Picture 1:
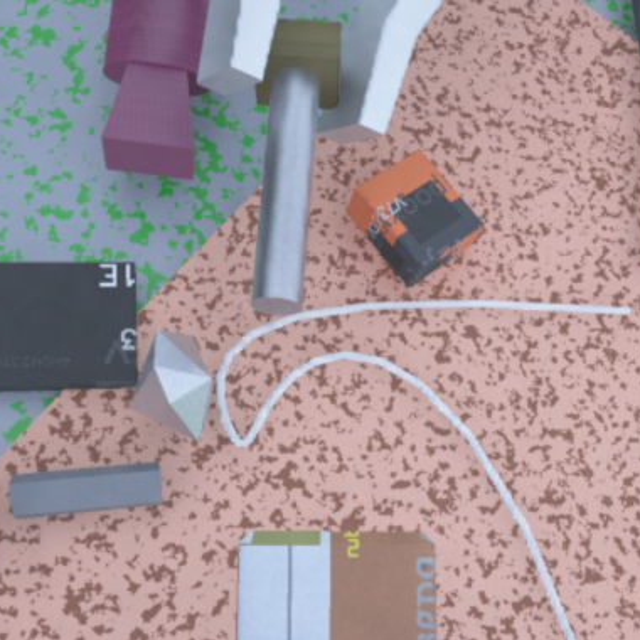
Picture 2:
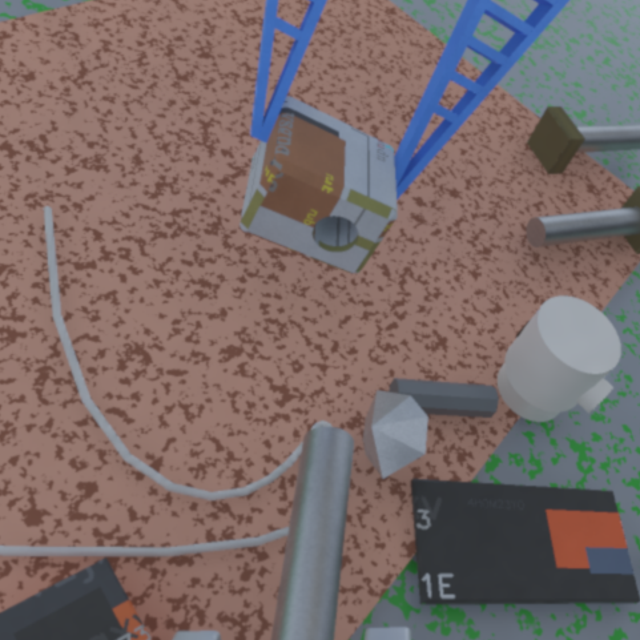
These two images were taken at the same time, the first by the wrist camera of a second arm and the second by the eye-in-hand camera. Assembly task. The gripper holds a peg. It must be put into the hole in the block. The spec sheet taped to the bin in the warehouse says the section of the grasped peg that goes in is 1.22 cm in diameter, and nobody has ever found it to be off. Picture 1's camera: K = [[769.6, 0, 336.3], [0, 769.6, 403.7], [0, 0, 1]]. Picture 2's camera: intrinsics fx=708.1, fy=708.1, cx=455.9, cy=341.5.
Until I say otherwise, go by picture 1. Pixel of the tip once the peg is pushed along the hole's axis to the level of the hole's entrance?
(272, 534)
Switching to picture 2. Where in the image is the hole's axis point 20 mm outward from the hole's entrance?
(333, 284)
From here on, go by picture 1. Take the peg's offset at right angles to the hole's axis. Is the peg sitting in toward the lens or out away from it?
out
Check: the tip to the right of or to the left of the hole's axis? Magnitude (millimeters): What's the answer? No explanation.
7.9 mm left
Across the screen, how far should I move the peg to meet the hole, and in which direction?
7.9 mm to the right
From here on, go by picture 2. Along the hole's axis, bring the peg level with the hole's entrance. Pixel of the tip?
(334, 293)
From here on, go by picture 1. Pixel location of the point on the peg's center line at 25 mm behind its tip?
(284, 209)
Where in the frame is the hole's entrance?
(310, 532)
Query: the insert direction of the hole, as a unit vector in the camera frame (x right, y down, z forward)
[0.00, 0.98, -0.19]
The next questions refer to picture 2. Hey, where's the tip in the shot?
(328, 441)
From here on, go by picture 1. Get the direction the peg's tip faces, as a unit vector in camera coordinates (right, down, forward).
[-0.06, 0.97, -0.23]
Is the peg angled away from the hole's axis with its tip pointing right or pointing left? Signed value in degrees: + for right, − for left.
-3.7
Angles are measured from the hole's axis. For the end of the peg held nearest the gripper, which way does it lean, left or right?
right
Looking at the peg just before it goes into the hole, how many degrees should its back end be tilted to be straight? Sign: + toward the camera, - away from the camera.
+2.3°
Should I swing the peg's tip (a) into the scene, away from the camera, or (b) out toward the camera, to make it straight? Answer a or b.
a
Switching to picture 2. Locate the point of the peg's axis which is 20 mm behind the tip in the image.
(319, 516)
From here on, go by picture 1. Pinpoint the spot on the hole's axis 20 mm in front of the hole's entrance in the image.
(311, 431)
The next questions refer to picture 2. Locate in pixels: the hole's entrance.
(335, 234)
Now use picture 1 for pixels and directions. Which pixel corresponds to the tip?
(276, 306)
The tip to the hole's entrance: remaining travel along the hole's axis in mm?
52.6 mm
